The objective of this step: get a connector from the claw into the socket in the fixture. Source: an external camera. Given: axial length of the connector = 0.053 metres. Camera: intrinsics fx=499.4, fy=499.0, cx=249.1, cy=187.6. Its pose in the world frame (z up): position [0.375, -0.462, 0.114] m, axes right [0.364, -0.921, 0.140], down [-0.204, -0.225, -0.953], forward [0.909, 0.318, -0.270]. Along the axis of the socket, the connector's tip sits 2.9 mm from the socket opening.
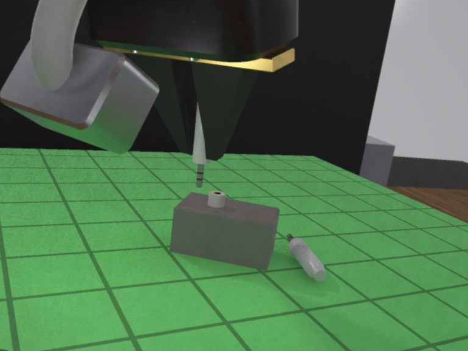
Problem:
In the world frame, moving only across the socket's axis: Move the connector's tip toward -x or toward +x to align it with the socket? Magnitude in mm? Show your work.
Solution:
Move to the right ≈ 10.5 mm, along [0.41, -0.91, 0.00]
Move away from the viewer ≈ 2.4 mm, along [0.91, 0.41, 0.00]
x: 10.5 × 0.41 + 2.4 × 0.91 = 6.5 mm
=> +x, 6.5 mm
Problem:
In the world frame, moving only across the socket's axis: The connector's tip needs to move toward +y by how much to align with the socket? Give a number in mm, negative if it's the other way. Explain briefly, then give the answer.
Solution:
Move to the right ≈ 10.5 mm, along [0.41, -0.91, 0.00]
Move away from the viewer ≈ 2.4 mm, along [0.91, 0.41, 0.00]
y: 10.5 × -0.91 + 2.4 × 0.41 = -8.6 mm
=> -8.6
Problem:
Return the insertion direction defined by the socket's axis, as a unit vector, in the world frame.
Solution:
[0.00, 0.00, -1.00]
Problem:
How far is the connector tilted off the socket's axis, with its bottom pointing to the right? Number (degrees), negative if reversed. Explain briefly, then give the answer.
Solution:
Bottom at (198, 187)
20 mm back along its center line: (202, 151)
If it were straight, that would be at (203, 151)
The difference has a component of 1.0 px to the left
At about 1.88 px/mm, that's 1.0 / 1.88 = 0.5 mm
Its back end leans asin(0.5 / 20) = 1° that way, so its bottom points to the right
=> 1
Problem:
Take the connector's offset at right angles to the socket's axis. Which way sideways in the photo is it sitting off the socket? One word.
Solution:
left
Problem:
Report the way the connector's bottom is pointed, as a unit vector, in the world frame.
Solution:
[0.00, -0.03, -1.00]
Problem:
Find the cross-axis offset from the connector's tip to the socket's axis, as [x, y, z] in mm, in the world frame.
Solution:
[6.5, -8.6, 0.0]
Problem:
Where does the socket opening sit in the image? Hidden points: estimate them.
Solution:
(217, 193)
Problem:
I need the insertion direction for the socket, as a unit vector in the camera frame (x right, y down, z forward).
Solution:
[-0.14, 0.95, 0.27]
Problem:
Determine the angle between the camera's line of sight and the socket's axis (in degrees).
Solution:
73 degrees
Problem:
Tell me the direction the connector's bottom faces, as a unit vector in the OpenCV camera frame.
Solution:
[-0.11, 0.96, 0.26]
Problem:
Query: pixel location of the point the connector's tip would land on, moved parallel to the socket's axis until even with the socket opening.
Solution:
(198, 192)
